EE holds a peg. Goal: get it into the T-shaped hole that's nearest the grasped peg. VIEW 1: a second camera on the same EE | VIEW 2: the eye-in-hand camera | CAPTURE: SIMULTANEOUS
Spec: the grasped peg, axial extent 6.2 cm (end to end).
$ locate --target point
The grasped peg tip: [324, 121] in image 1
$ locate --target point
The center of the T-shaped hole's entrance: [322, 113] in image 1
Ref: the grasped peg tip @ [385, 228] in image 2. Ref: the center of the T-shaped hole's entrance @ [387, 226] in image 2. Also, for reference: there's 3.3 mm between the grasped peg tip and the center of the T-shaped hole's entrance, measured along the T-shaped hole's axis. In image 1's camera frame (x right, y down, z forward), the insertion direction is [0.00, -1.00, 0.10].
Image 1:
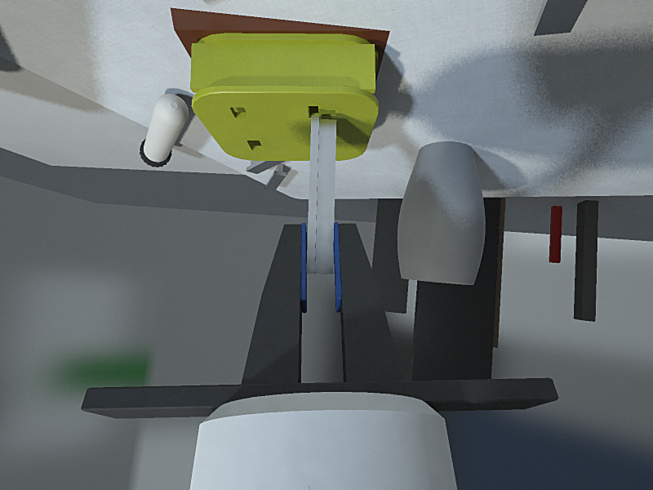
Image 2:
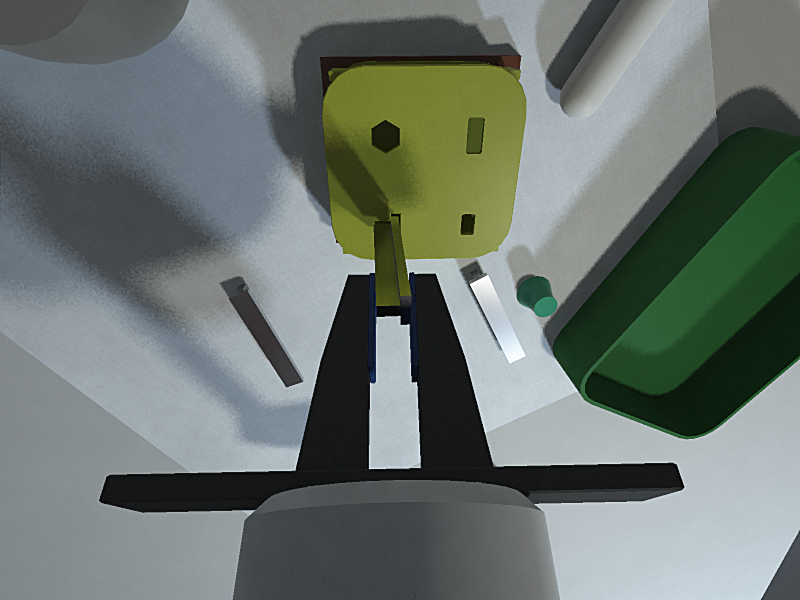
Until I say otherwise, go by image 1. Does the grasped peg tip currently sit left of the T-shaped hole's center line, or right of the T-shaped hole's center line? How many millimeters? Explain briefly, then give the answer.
Tip at [324, 121], T-shaped hole at [322, 113]
Gap along the axis ≈ 3.3 mm
Pushed straight in, it lands at [323, 113]
Its miss has a component of 1.5 px right
Scale that way ≈ 2.46 px/mm
Offset = 1.5 / 2.46 = 0.6 mm
Final answer: Right, 0.6 mm
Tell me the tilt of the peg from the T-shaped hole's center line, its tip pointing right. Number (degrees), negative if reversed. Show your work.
Tip at [324, 121]
50 mm back along its center line: [320, 243]
If it were straight, that would be at [324, 243]
The difference has a component of 3.9 px left
At about 2.55 px/mm, that's 3.9 / 2.55 = 1.5 mm
Its back end leans asin(1.5 / 50) = 2° that way, so its tip points right
Final answer: 2
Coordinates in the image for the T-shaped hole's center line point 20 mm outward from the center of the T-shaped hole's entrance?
[322, 160]
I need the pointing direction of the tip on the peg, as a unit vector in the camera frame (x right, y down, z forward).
[0.03, -0.99, 0.10]
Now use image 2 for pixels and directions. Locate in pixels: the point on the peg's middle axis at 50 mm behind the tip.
[391, 290]
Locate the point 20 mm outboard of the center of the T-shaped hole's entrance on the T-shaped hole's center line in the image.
[387, 246]
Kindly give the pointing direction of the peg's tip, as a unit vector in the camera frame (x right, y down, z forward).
[-0.06, -0.53, 0.85]
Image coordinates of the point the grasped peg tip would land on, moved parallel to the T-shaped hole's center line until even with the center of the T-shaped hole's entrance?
[385, 225]
